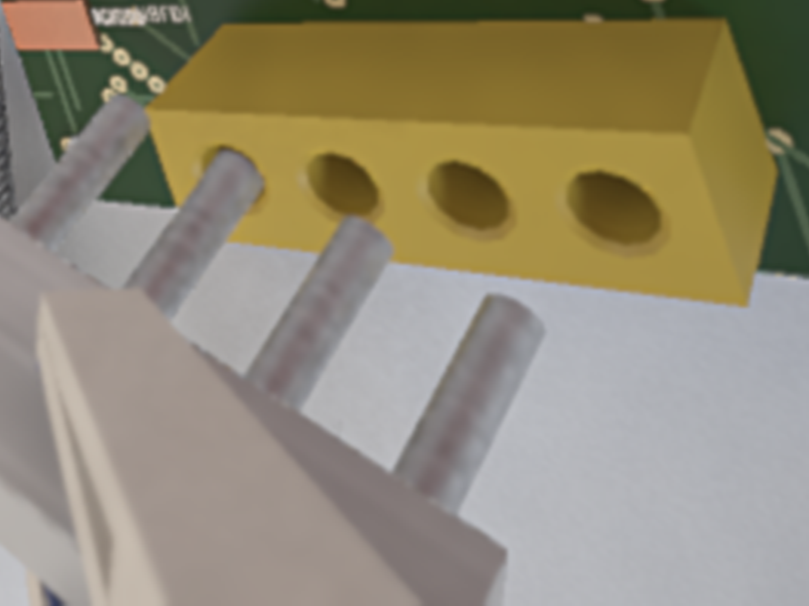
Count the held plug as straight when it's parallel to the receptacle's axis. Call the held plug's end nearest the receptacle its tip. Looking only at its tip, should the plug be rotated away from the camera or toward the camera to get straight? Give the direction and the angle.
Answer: Away from the camera, 18.7°

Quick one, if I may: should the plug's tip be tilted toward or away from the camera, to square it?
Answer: Away

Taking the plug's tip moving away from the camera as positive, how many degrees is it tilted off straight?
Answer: -18.7°

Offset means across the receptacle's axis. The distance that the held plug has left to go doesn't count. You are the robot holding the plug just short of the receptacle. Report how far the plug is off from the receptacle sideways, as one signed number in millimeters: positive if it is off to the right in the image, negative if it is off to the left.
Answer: -4.2 mm

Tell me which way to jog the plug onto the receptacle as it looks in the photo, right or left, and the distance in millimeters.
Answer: Right, 4.2 millimeters

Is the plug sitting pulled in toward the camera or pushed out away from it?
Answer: Pulled in toward the camera, 1.6 mm.

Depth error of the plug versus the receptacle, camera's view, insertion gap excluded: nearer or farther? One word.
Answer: nearer

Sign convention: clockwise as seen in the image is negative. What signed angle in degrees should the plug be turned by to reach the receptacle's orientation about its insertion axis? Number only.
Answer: 24.1

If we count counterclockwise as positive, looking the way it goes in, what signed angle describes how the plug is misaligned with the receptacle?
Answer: -24.1°
